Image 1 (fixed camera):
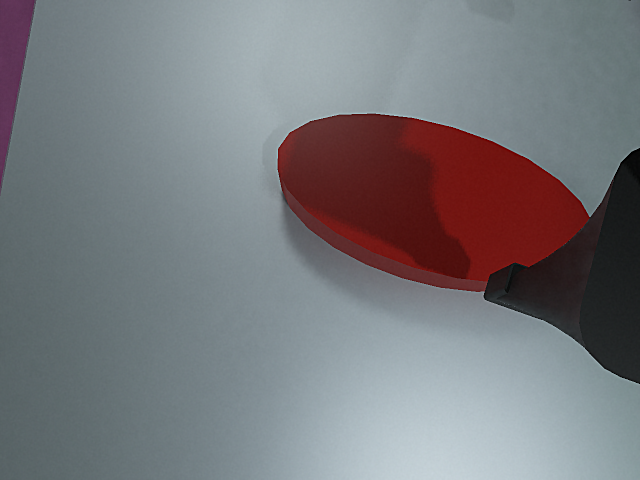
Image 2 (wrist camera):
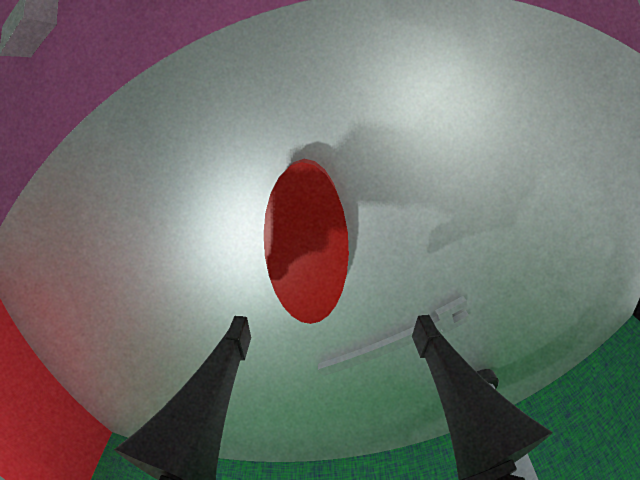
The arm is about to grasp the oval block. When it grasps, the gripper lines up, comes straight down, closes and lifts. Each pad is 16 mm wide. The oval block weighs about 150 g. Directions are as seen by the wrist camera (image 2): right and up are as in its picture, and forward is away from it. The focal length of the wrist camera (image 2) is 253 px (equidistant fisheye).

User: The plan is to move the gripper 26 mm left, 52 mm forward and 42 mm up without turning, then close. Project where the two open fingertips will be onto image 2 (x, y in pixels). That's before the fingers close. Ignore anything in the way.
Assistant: [234, 254] and [361, 255]

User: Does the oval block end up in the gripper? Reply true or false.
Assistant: true

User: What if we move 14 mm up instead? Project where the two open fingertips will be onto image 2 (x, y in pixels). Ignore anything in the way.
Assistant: [248, 305] and [415, 305]

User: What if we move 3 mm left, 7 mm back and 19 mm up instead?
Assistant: [239, 299] and [415, 299]
